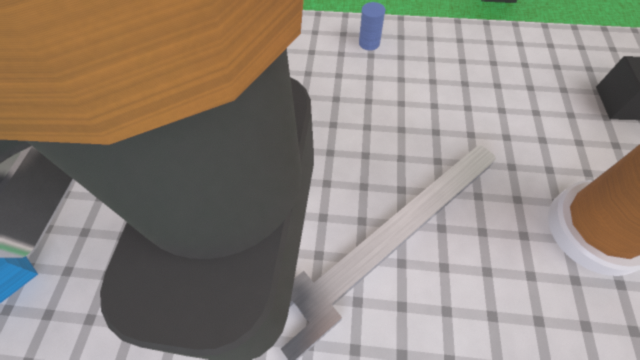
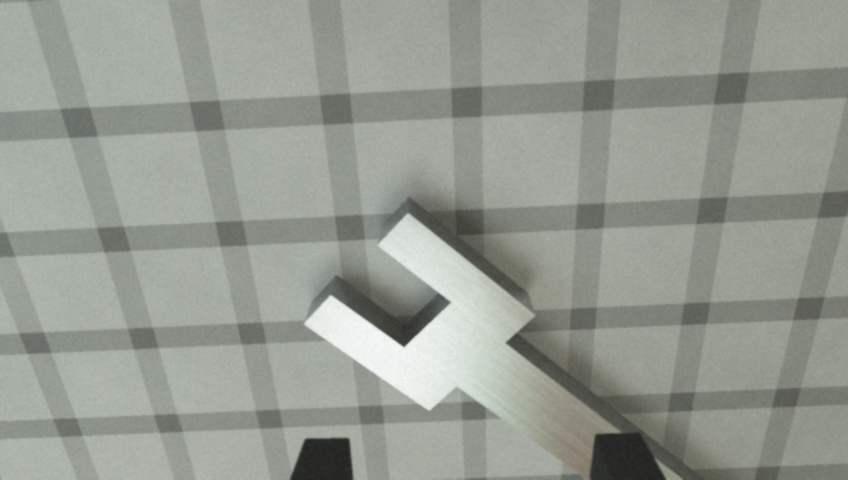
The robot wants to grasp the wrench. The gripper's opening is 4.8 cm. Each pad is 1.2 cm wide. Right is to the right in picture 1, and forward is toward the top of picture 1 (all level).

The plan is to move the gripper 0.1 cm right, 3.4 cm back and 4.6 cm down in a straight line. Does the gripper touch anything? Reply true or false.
false
